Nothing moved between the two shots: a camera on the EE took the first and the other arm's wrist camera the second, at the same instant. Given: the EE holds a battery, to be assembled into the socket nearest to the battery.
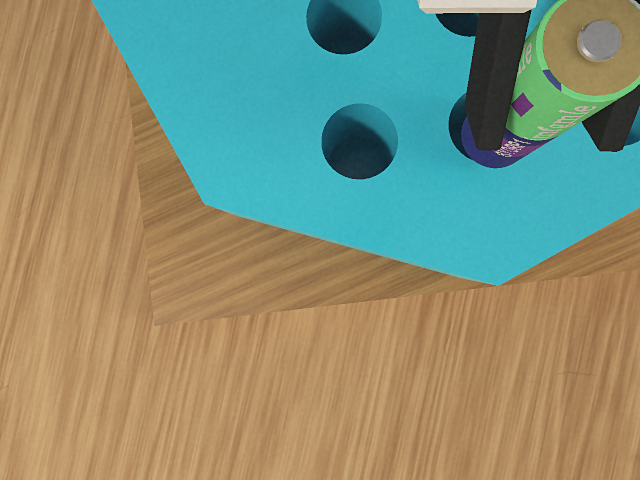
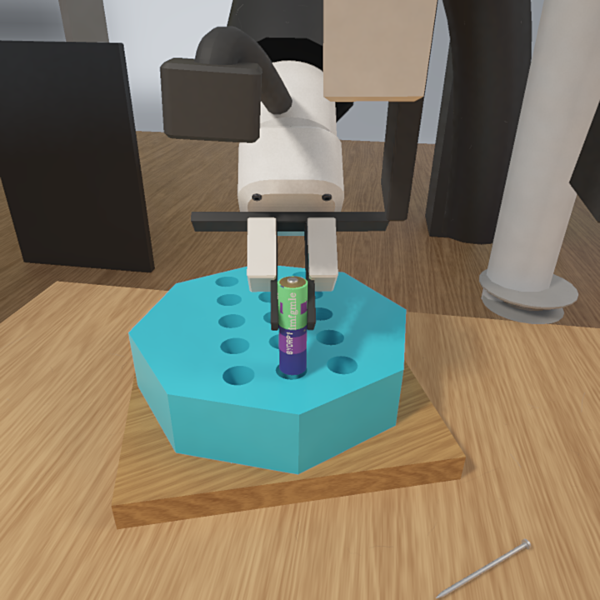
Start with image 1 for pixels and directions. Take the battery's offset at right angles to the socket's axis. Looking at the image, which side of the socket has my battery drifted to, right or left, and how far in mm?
Right, 0.6 mm
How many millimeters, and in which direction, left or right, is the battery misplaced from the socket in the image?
0.6 mm, right
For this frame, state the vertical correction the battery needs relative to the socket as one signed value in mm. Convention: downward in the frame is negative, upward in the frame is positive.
+3.1 mm
